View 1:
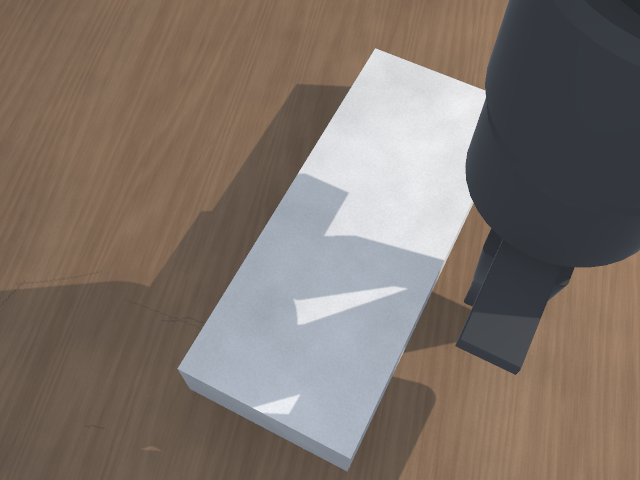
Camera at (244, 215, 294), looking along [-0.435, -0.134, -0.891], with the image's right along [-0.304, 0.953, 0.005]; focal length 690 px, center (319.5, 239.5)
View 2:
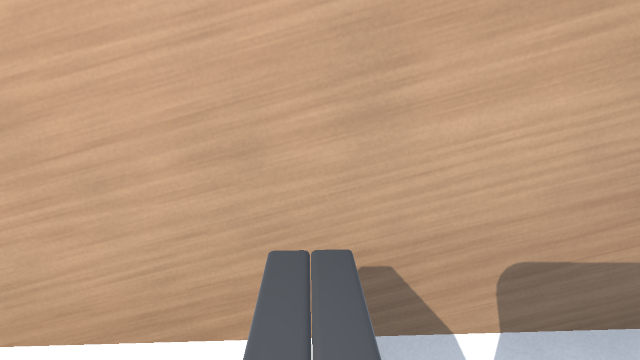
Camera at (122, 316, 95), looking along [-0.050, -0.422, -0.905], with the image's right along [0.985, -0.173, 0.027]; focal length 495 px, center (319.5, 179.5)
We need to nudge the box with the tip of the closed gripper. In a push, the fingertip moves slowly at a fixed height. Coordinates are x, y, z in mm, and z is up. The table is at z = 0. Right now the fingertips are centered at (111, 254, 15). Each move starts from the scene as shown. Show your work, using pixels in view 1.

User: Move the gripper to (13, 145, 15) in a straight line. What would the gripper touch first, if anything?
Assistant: Path of the gripper's tip: (493, 297) to (323, 70)
Height above the table: 15 mm to 15 mm
After 18 mm, a finger hits the box at (445, 255).
Answer: The box

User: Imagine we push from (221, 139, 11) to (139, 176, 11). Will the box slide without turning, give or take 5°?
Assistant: Center of mass: (362, 238)
Path: (148, 465) to (303, 306)
Looking along the push, its line passes 1 mm right of the center of mass.
That leaves almost no lever to turn it.
Answer: Yes

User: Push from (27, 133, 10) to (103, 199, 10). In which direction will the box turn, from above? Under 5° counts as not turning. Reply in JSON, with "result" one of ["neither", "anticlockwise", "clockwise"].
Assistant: Center of mass: (362, 238)
Path: (292, 92) to (376, 251)
Looking along the push, its line passes 4 mm left of the center of mass.
The fingertip meets that side 40° from head-on, so it slides along it, and the force ends up left of the center of mass.
That turns it clockwise.
Answer: {"result": "clockwise"}
